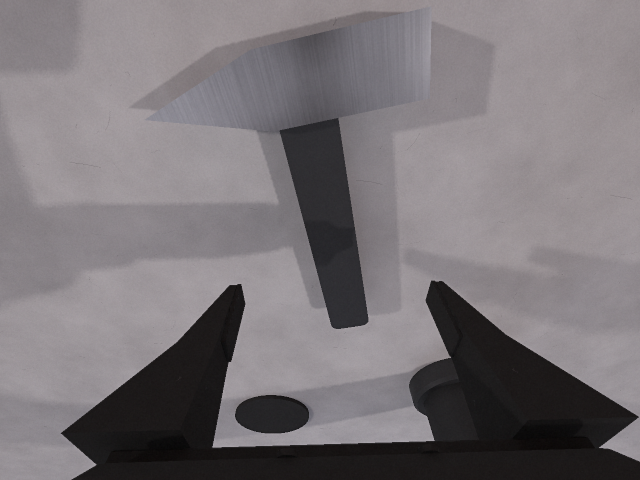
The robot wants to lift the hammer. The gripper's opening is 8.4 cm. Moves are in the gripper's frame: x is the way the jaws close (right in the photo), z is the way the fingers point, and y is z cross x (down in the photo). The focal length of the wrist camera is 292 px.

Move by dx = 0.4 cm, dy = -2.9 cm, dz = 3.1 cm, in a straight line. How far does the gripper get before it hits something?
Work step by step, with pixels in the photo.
Path of the gripper's tip: (336, 292) to (341, 203)
Height above the table: 7.3 cm to 4.2 cm
Nothing is in the way.
Answer: All the way

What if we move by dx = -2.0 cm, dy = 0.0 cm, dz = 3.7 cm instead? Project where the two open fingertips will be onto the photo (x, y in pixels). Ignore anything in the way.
(220, 246) and (371, 244)

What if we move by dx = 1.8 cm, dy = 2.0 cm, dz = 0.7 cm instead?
(287, 310) and (449, 307)
